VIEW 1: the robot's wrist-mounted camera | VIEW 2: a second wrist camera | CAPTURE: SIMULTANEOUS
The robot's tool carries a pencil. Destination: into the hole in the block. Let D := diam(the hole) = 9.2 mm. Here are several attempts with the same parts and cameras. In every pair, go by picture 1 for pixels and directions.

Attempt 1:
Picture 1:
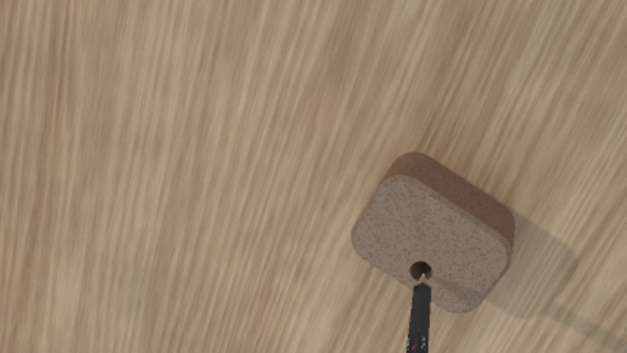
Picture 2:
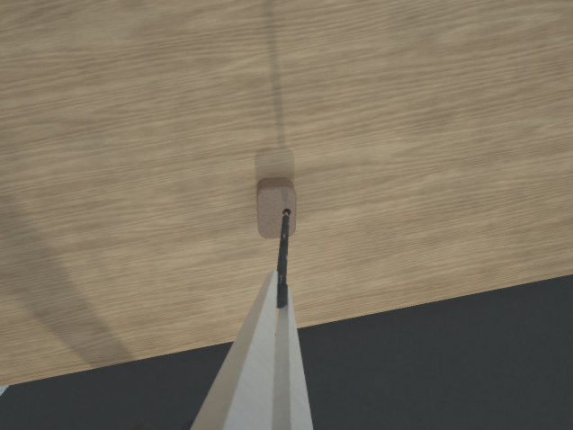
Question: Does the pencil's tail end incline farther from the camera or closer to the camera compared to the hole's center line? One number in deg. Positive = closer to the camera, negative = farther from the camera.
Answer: 5.8

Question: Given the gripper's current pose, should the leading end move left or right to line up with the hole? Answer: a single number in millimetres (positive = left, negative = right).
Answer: 1.5

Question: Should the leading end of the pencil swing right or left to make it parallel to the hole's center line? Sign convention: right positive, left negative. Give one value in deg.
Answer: 5.2

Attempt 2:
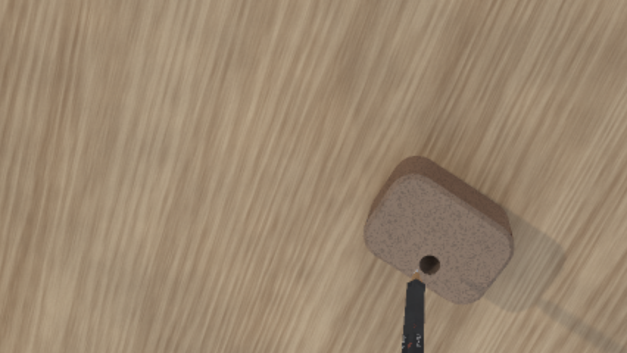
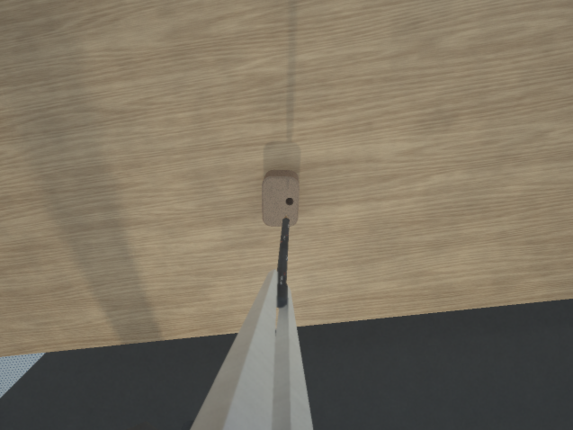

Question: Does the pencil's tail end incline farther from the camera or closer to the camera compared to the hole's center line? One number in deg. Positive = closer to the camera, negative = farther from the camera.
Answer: 0.1

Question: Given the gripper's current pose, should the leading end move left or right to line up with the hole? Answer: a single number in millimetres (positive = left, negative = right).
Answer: -5.2

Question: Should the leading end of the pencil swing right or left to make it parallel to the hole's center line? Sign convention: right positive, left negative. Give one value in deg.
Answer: 1.2

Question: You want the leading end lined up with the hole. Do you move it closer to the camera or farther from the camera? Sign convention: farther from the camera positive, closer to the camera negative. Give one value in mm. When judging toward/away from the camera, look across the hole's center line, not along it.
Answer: 6.2

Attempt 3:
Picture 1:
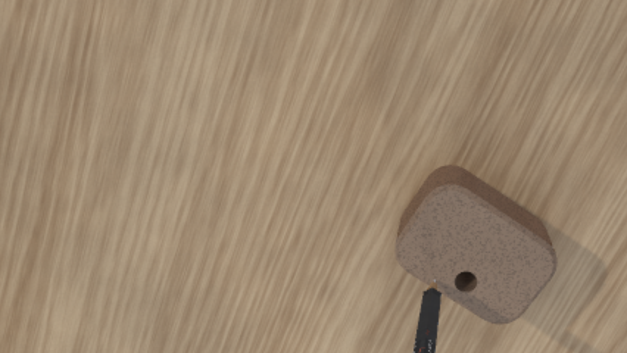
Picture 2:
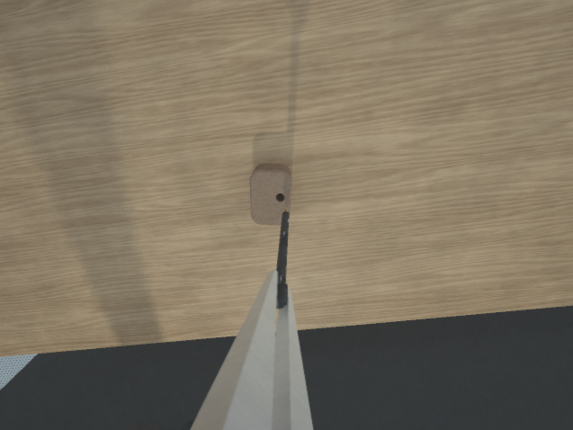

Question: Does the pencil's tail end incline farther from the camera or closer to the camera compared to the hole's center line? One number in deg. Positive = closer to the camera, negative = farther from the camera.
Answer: 1.2

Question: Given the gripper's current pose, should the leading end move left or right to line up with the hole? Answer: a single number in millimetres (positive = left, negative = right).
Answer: -12.7

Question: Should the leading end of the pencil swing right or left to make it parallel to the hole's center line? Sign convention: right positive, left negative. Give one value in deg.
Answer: -1.9

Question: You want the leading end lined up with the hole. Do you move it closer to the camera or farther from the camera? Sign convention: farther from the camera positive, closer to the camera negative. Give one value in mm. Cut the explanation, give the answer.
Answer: 0.8
